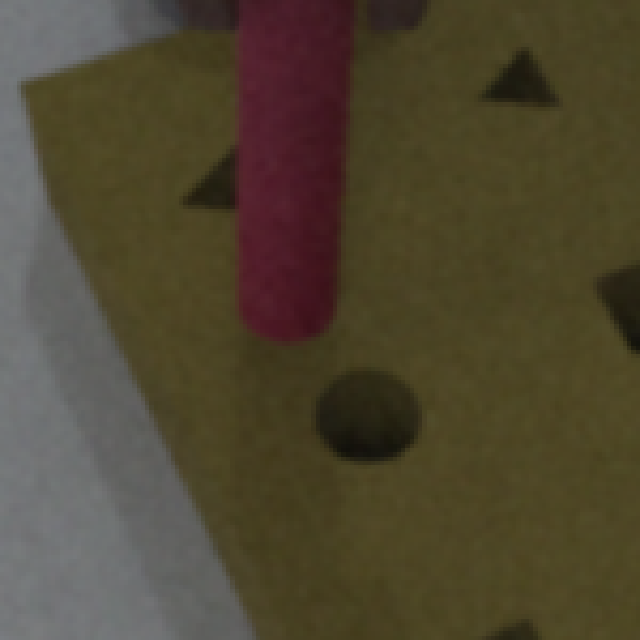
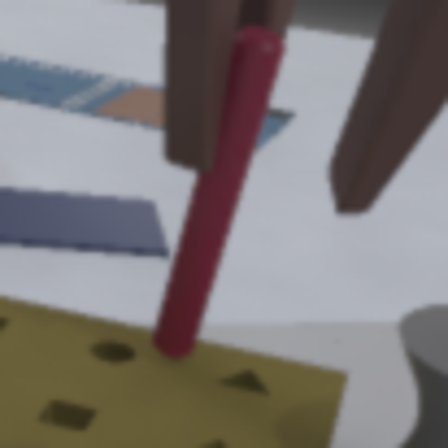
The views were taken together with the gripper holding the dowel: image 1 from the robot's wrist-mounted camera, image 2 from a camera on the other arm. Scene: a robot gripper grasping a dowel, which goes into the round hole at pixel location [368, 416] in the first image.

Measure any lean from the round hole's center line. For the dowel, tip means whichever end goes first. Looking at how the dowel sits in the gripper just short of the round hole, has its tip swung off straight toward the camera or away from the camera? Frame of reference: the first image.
Its tip has swung 9.4° toward the camera.

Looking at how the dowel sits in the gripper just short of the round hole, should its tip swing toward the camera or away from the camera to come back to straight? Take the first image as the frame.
Its tip should swing 9.4° away from the camera.

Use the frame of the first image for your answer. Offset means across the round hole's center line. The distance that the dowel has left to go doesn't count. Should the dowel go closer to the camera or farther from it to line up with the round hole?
Closer

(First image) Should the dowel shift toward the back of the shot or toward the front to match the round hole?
Toward the front

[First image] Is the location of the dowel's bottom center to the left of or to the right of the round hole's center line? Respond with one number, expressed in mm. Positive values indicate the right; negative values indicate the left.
-8

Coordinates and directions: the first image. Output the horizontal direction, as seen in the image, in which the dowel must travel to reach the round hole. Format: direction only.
right
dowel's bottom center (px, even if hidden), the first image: [286, 313]
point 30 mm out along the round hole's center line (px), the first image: [372, 240]
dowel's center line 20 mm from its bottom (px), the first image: [291, 164]
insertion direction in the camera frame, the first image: [-0.08, 0.44, 0.90]
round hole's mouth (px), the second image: [112, 351]
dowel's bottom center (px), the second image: [171, 348]
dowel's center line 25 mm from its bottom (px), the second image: [200, 248]
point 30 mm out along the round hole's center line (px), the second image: [128, 220]
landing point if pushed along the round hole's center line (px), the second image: [169, 358]
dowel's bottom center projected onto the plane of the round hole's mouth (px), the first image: [287, 326]

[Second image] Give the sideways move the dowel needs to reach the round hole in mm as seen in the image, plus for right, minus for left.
-13 mm

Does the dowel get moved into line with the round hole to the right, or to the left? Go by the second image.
left
